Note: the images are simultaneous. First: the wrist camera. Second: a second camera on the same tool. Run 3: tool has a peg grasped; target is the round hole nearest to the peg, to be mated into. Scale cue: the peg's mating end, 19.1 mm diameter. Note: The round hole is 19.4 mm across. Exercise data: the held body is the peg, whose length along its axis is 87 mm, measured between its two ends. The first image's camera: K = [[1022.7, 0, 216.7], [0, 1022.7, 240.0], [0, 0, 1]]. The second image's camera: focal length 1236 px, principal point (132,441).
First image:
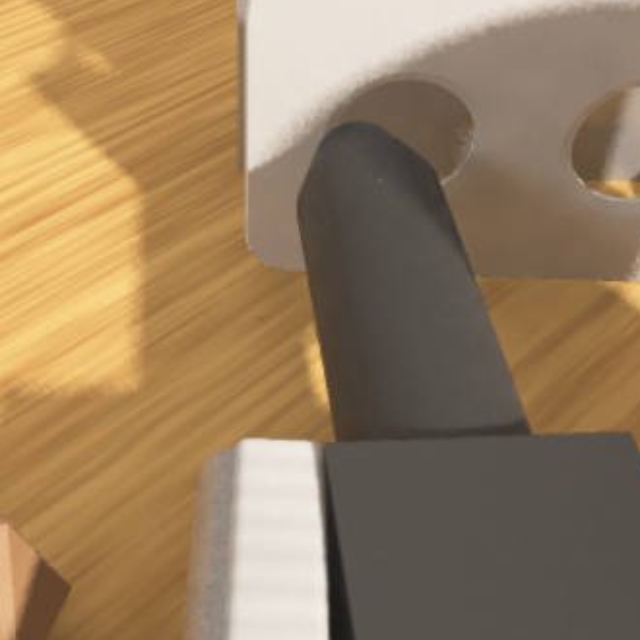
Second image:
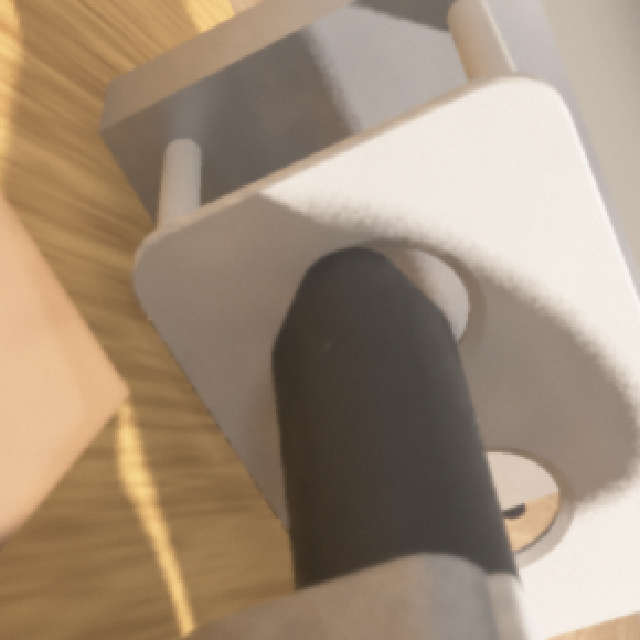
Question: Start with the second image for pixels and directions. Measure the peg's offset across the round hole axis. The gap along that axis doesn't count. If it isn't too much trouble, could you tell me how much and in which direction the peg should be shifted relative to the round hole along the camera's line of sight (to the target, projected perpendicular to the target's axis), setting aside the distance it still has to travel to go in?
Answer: 6 mm away from the camera
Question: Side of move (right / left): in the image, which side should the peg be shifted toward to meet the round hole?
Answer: Right
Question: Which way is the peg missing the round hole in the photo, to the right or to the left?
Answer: It's missing it to the left.
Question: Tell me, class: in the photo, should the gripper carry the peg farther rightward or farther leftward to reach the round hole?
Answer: It should carry it farther rightward.
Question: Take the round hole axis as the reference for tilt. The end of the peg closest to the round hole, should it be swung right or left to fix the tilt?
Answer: It should be swung right.
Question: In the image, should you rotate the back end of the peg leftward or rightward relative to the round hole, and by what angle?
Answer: Leftward, 1.7°
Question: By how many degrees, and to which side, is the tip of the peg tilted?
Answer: 1.7° to the left
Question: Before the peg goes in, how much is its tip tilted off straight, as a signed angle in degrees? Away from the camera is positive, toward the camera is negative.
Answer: -6.1°
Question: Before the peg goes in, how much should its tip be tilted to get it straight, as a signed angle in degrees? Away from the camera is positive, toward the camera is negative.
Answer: +6.1°
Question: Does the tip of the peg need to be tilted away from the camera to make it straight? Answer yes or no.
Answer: yes
